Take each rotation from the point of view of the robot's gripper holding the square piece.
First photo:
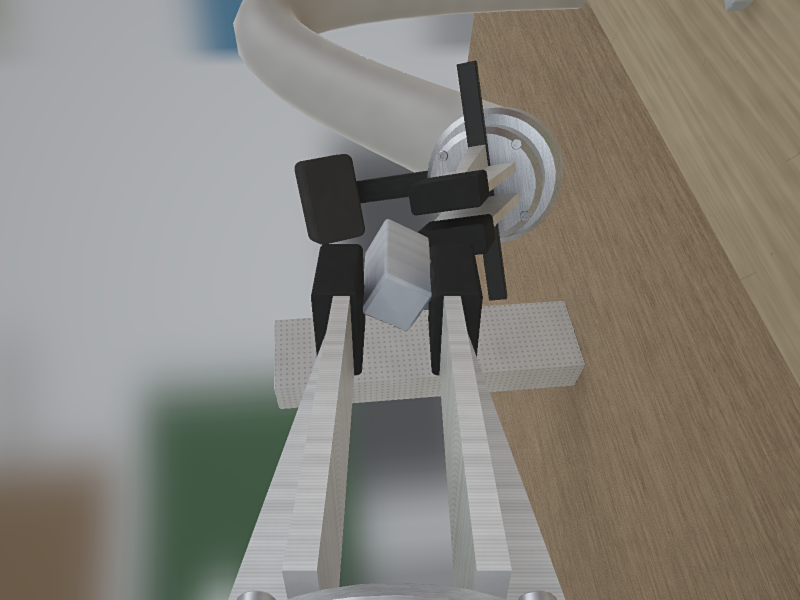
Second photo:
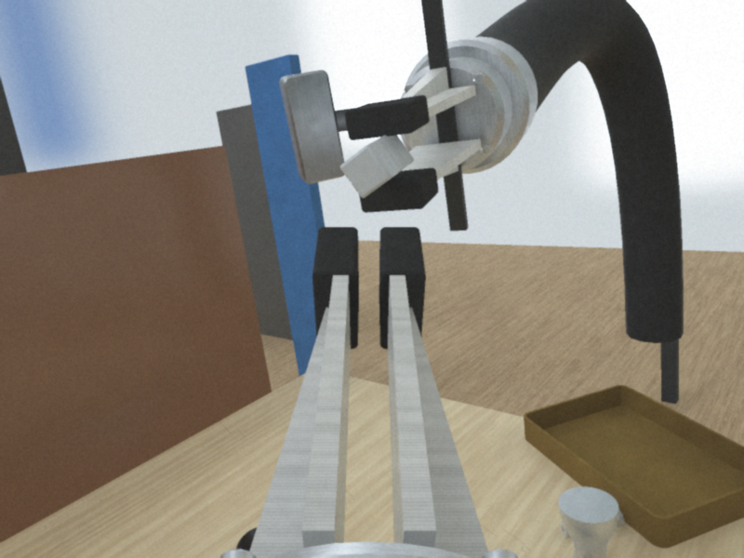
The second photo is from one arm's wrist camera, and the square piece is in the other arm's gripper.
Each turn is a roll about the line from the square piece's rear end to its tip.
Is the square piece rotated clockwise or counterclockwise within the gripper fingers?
Clockwise
